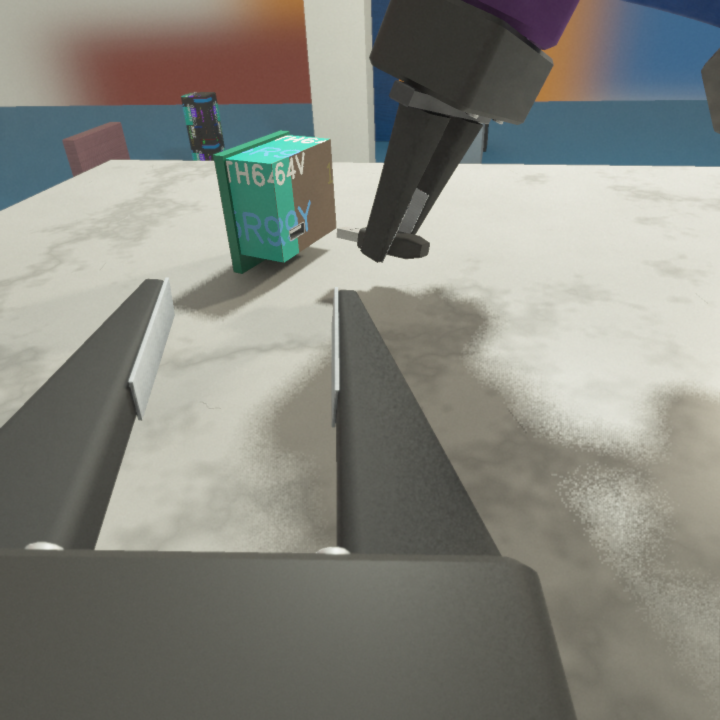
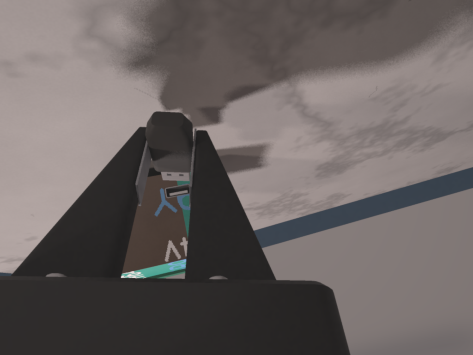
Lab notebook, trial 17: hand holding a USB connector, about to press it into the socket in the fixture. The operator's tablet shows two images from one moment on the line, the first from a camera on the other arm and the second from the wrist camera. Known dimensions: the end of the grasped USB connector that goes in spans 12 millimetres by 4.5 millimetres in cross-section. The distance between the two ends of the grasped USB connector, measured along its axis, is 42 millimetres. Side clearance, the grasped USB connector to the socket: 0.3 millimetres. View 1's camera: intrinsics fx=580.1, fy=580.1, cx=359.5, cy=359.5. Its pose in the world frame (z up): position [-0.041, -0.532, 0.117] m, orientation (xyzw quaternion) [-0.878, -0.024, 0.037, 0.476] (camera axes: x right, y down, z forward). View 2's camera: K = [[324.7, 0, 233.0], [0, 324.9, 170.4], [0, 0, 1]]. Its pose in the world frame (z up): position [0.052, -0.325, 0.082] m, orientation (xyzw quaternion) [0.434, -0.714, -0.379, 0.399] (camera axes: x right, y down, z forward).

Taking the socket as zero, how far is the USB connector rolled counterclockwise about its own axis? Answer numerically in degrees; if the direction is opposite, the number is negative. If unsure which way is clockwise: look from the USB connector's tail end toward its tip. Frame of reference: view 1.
-14
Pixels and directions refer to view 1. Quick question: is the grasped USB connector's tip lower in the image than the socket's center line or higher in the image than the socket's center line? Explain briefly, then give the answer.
Tip at [342, 231], socket at [297, 231]
Gap along the axis ≈ 26.2 mm
Pushed straight in, it lands at [296, 224]
Its miss has a component of 6.7 px up in the image
Scale that way ≈ 2.08 px/mm
Offset = 6.7 / 2.08 = 3.2 mm
Answer: higher
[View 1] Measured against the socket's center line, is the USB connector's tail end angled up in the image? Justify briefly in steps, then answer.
Tip at [342, 231]
30 mm back along its center line: [400, 244]
If it were straight, that would be at [400, 240]
The difference has a component of 3.8 px down in the image
At about 2.27 px/mm, that's 3.8 / 2.27 = 1.7 mm
Its tail end leans asin(1.7 / 30) = 3° that way, so its tip points up in the image
Answer: no
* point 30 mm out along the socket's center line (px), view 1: [350, 239]
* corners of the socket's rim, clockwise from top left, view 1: [289, 230], [303, 222], [304, 231], [290, 240]
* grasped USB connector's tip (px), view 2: [176, 176]
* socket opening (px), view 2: [178, 190]
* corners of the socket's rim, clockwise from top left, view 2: [165, 188], [189, 184], [190, 192], [167, 197]
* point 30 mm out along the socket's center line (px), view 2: [174, 165]
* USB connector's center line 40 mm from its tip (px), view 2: [168, 122]
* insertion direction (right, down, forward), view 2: [-0.10, 0.43, 0.90]
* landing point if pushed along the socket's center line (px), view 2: [179, 196]
